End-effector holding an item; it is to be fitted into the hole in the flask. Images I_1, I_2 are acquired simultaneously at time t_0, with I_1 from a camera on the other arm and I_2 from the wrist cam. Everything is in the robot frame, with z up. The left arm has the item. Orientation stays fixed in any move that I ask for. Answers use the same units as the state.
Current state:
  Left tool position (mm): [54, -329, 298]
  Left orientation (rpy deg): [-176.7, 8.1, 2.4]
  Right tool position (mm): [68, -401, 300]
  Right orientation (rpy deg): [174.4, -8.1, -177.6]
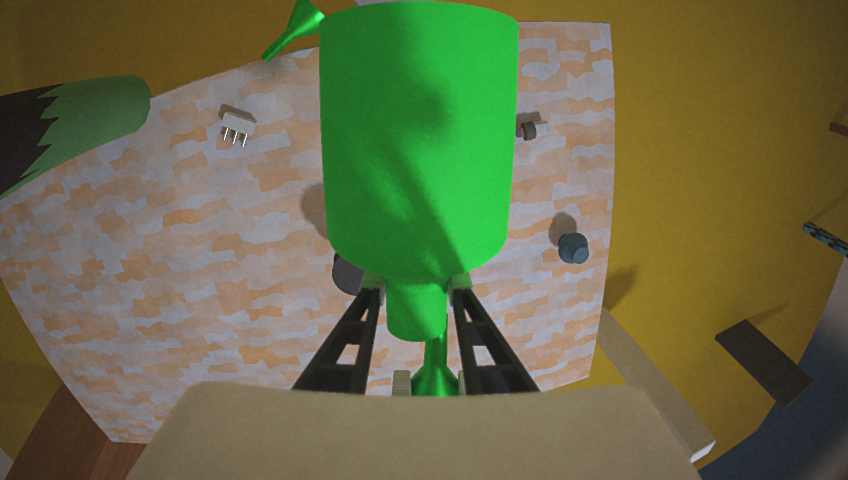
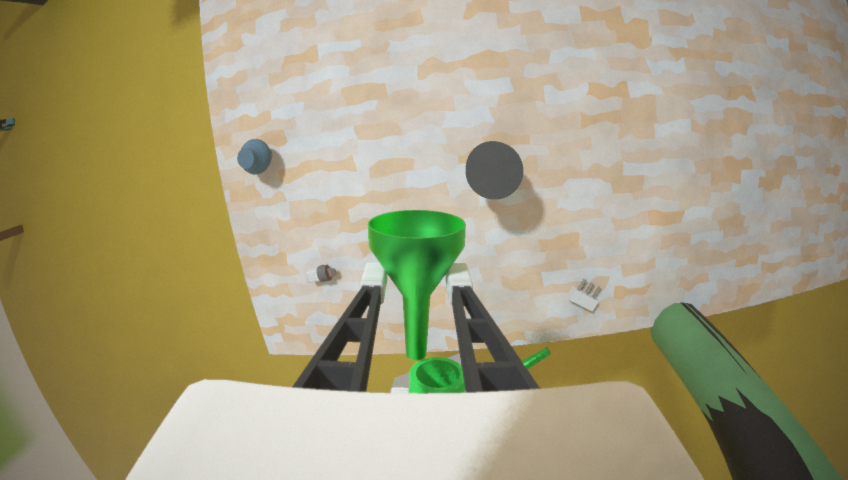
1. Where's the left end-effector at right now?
[54, -329, 298]
